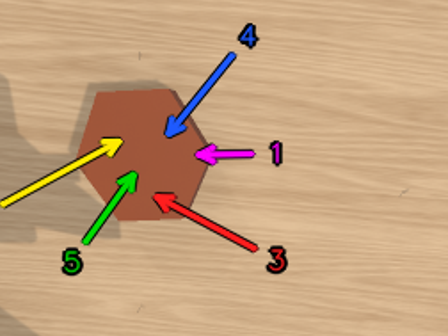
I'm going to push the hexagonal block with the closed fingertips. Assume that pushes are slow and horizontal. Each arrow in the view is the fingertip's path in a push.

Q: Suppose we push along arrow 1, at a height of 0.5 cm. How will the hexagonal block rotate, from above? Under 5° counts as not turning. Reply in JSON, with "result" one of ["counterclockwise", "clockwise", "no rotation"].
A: {"result": "no rotation"}
